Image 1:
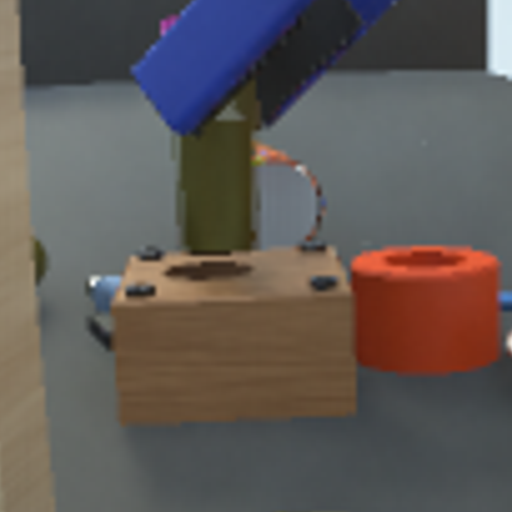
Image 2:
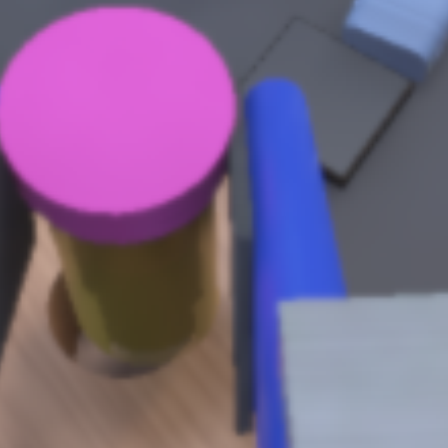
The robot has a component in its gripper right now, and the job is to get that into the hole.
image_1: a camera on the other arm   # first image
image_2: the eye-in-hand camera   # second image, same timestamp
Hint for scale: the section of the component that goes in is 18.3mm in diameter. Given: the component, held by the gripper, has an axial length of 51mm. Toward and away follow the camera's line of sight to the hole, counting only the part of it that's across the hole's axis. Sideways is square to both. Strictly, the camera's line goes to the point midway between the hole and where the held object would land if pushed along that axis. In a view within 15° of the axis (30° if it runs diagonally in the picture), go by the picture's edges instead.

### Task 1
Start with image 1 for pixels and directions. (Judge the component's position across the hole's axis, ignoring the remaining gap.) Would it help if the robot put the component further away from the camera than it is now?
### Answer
No
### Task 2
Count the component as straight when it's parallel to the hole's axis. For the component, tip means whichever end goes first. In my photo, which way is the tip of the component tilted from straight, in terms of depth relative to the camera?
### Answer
Toward the camera
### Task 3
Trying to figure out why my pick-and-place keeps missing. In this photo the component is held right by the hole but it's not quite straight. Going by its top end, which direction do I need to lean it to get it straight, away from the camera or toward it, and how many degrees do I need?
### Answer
Toward the camera, 4°
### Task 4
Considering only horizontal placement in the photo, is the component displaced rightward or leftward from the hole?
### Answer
It's displaced rightward.
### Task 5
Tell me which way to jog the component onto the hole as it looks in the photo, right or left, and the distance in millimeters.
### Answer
Left, 2.6 millimeters
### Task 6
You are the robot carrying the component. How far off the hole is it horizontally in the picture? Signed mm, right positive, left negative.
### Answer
+2.6 mm
